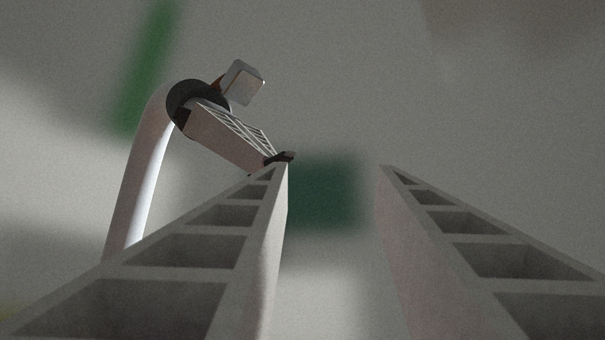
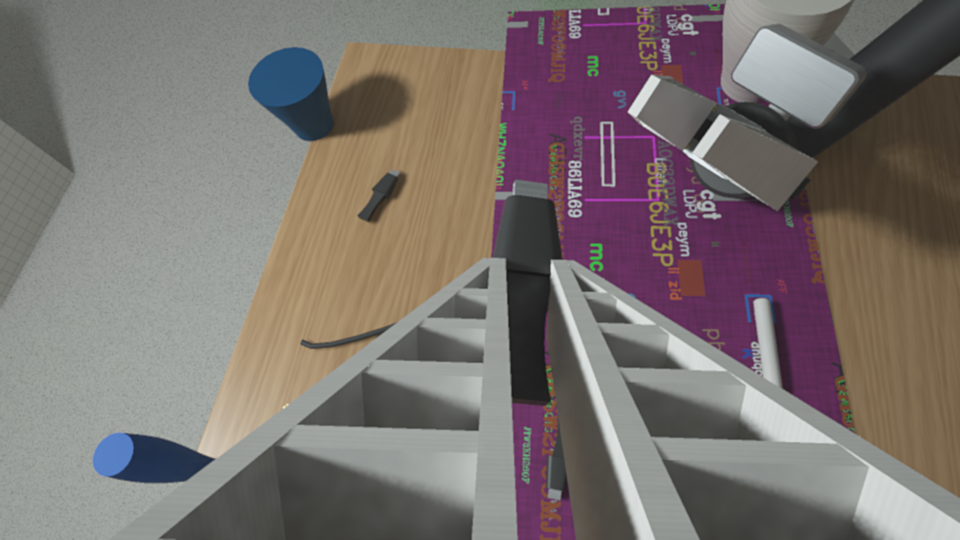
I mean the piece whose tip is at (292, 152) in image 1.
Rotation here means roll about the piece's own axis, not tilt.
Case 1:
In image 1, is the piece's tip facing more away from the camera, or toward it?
Toward
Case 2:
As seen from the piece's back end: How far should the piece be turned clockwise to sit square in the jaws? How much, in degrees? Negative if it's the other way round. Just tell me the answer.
-9
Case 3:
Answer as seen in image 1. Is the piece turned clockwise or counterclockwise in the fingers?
Counterclockwise
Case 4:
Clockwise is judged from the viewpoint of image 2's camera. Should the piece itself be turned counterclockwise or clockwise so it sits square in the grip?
Counterclockwise
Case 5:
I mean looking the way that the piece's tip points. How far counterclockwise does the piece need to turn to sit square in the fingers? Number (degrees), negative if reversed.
9
